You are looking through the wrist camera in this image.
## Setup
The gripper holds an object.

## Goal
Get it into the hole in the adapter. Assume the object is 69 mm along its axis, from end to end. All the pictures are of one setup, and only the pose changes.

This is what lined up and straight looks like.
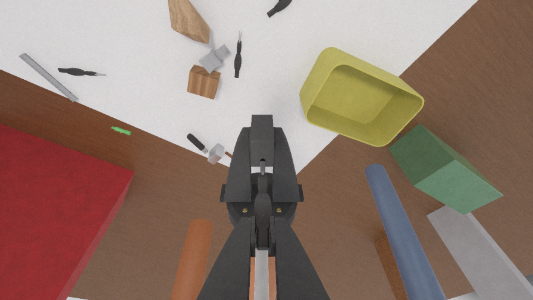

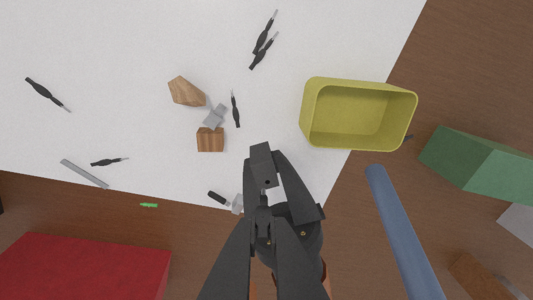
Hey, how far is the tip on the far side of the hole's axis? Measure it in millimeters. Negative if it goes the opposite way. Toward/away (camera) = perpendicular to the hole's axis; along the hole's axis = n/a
5.5
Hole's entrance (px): (267, 182)

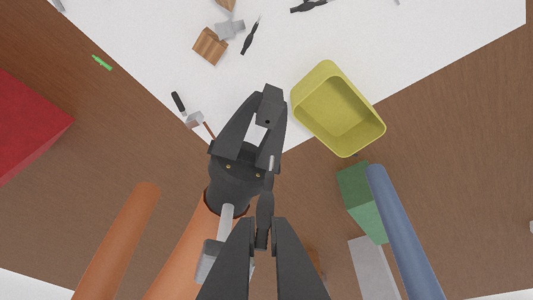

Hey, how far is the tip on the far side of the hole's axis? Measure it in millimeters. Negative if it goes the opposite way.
4.3
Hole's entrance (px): (267, 121)

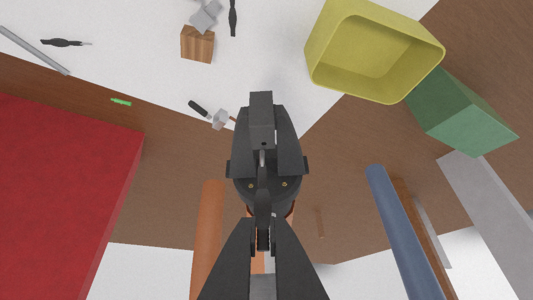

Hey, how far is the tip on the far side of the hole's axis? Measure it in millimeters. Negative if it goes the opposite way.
1.0
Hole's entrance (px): (263, 143)

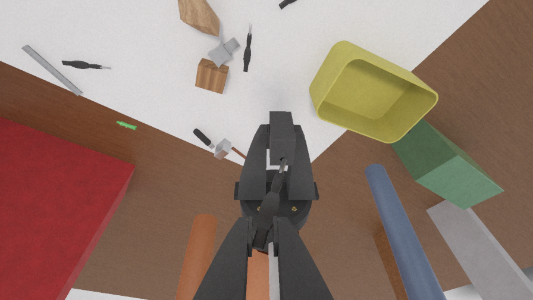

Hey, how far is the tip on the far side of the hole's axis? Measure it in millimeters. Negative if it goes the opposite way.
-0.1
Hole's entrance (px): (282, 159)

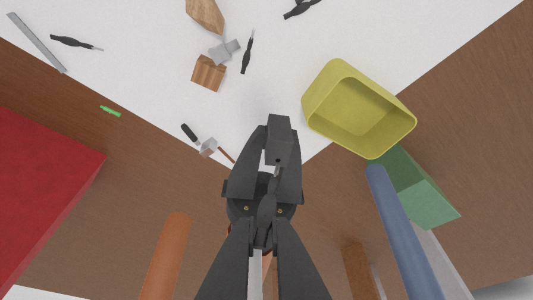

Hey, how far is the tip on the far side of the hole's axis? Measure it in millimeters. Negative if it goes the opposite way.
1.4
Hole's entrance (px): (278, 160)

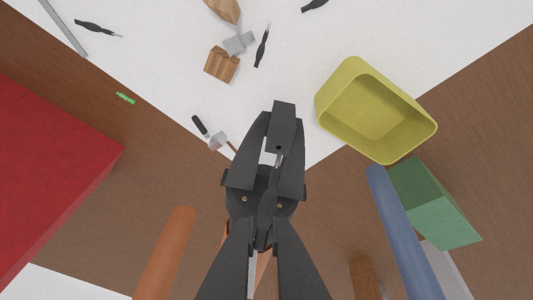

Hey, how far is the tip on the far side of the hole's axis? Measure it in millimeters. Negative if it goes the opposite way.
2.5
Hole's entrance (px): (278, 147)

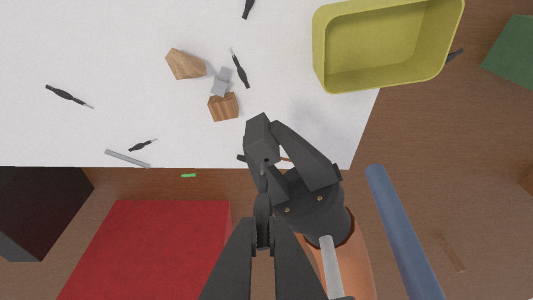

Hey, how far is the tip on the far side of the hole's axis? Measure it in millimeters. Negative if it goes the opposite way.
2.0
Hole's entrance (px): (266, 160)
